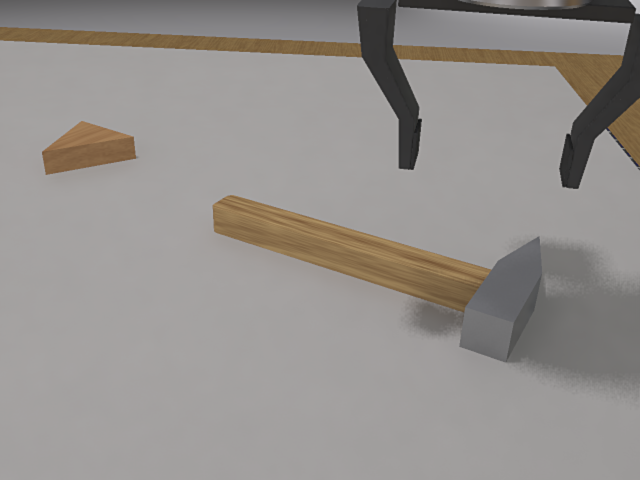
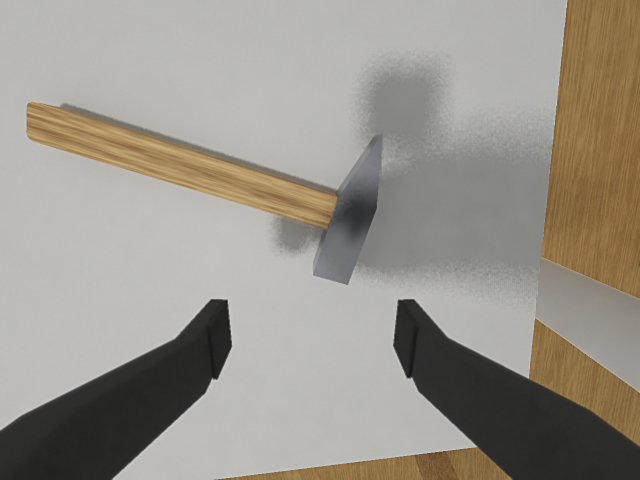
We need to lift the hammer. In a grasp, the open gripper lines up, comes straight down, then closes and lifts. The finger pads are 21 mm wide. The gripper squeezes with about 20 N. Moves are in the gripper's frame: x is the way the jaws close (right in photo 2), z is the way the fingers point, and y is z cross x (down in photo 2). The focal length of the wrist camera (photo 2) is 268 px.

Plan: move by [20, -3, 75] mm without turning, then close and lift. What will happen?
It's held firmly, and lifts cleanly.
